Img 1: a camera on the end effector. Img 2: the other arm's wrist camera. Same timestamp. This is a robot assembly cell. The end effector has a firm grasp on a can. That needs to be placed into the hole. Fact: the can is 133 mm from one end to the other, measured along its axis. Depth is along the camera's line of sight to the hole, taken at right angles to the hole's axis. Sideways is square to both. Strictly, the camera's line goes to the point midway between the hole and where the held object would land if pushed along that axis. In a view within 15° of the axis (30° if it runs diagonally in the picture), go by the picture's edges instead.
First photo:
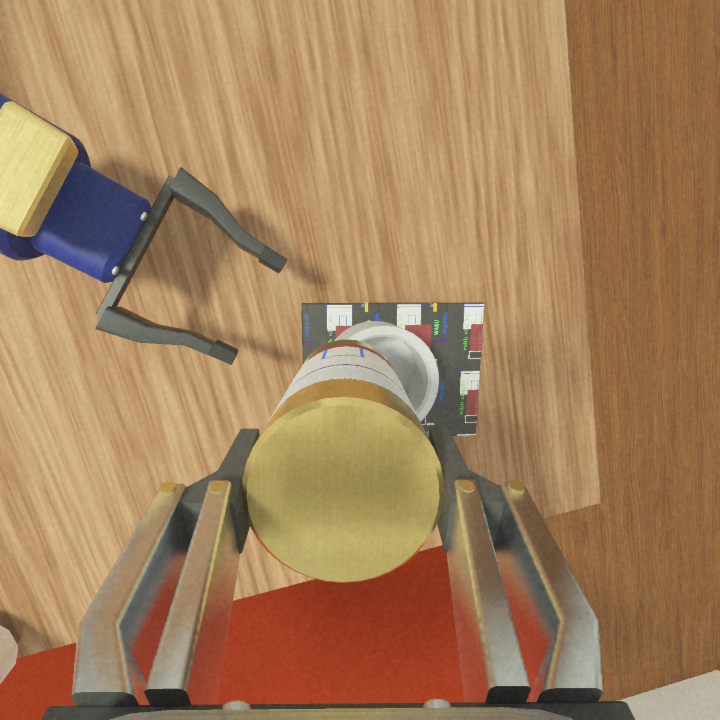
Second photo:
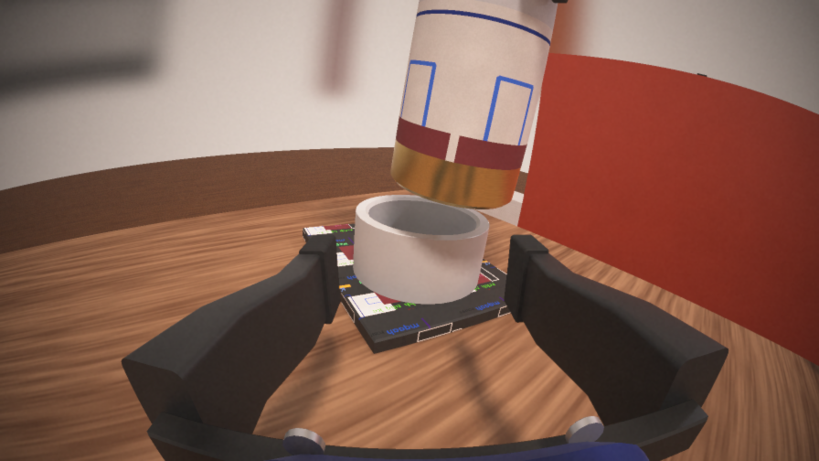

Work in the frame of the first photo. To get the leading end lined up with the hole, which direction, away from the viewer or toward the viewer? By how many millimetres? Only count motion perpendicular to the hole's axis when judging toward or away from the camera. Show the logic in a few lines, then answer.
The first photo: leading end at (347, 388), hole at (383, 383)
The second photo: leading end at (451, 185), hole at (423, 213)
Let g be the gap along the axis, d the offset away from the first photo's camera, and s the offset to the right in the first photo
s ≈ -22.8 mm
In the first photo it looks -12.0 mm out along the axis: 0.31 g + 0.94 d + 0.12 s = -12.0
In the second photo it looks 16.5 mm out along the axis: 0.95 g + 0.27 d + 0.13 s = 16.5
Solving: g = 25.7 mm, d = -18.3 mm
Final answer: 18.3 mm away
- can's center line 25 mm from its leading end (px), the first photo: (346, 399)
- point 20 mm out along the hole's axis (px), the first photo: (389, 390)
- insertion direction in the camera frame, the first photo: [-0.12, -0.19, 0.97]
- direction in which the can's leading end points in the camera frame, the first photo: [-0.01, -0.19, 0.98]
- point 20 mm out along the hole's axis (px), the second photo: (427, 181)
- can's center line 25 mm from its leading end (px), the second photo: (461, 138)
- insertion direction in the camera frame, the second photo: [-0.11, 0.93, 0.35]
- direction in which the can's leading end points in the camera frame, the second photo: [-0.16, 0.88, 0.44]
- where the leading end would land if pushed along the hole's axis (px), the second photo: (444, 230)
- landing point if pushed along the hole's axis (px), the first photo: (343, 379)
